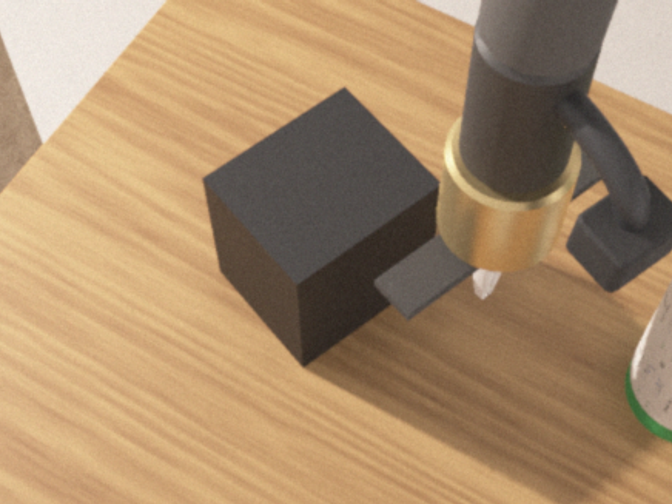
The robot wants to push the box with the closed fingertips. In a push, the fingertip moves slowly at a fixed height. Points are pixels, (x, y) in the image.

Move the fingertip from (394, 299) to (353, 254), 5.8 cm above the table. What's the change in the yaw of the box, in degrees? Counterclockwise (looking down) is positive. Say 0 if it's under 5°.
0
